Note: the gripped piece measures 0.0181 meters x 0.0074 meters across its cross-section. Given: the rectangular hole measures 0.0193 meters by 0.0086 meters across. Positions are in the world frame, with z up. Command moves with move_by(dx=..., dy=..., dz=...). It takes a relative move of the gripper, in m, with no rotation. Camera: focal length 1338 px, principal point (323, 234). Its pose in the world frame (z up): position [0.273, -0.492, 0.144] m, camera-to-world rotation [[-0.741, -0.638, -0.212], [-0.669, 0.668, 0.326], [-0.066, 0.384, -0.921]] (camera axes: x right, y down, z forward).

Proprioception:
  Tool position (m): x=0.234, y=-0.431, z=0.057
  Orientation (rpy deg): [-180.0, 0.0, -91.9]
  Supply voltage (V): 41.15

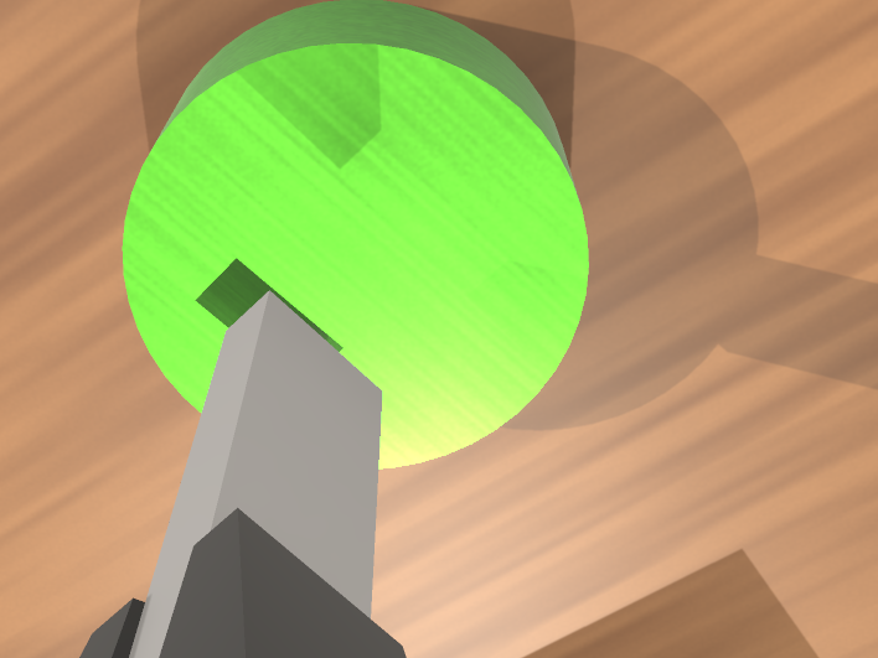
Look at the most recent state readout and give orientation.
[-180.0, 0.0, -91.9]

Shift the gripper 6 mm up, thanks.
move_by(dx=0.000, dy=0.000, dz=0.006)

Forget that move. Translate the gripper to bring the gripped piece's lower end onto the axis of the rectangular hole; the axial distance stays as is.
move_by(dx=0.000, dy=0.011, dz=0.000)
